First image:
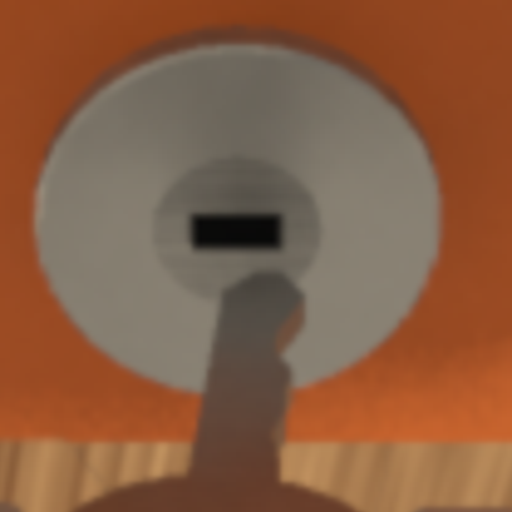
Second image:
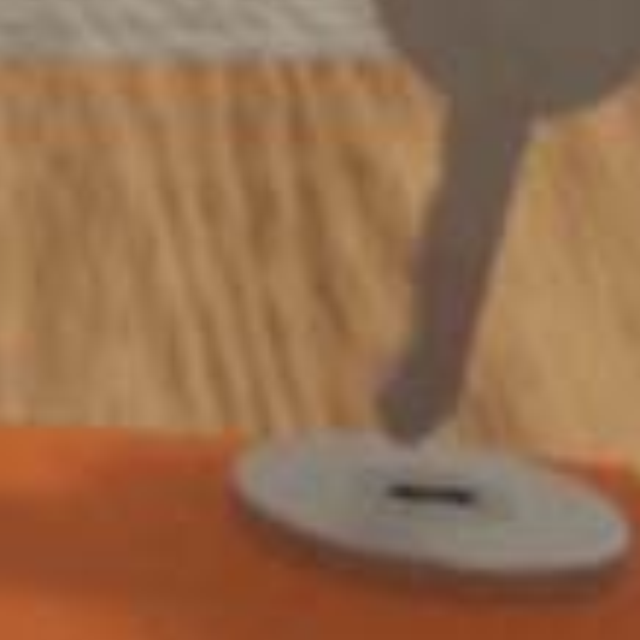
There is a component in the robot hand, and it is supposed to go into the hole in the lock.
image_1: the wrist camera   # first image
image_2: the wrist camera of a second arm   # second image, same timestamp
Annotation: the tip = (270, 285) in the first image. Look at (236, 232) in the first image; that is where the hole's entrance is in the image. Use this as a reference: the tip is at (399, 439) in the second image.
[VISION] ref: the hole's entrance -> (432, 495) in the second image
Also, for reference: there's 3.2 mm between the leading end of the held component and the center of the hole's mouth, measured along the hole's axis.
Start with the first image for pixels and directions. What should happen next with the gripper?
Tilt the component's rear end 5.8° right, pivoting on its tip. Move the component 2 mm left and 3 mm toward the camera. Then guide it straight in.
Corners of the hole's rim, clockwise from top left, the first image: (190, 214), (283, 214), (282, 249), (190, 249)
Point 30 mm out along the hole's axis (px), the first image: (238, 482)
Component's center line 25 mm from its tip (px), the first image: (235, 495)
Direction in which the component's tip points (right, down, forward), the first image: [0.16, -0.55, 0.82]
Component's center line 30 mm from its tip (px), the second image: (505, 45)
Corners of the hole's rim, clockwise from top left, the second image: (383, 485), (470, 491), (481, 505), (394, 499)
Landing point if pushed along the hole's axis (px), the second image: (392, 481)
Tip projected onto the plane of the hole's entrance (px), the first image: (269, 261)
